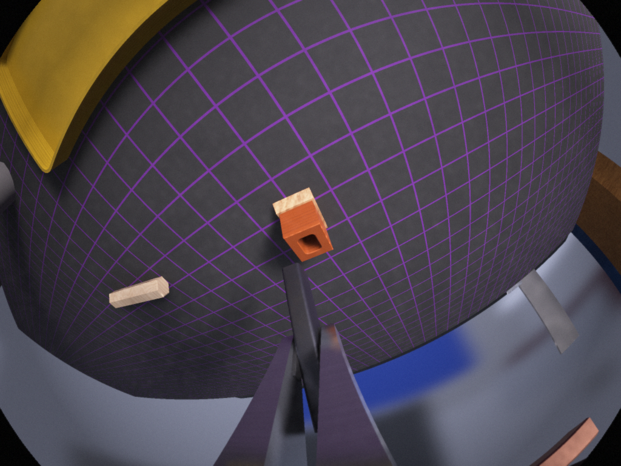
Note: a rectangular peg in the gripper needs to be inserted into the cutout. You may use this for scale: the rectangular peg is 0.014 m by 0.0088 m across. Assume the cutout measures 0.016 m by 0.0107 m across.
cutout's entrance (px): (310, 244)
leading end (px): (295, 272)
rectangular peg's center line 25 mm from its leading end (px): (305, 320)
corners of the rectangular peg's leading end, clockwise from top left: (280, 268), (298, 262), (308, 275), (292, 281)
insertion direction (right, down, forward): [-0.20, -0.72, 0.66]
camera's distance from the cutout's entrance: 13.3 cm
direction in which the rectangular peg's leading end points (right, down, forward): [-0.21, -0.72, 0.67]
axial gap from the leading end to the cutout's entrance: 25.7 mm

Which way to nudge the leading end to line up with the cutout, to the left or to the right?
right

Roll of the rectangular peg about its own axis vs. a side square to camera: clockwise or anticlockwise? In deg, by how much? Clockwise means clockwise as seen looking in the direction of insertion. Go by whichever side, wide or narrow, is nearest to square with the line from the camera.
16° anticlockwise

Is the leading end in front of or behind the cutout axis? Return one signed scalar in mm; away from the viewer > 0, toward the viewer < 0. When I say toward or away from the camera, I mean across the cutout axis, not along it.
-14.0

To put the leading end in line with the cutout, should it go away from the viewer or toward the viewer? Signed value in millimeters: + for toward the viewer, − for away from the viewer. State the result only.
-14.0
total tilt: 0°
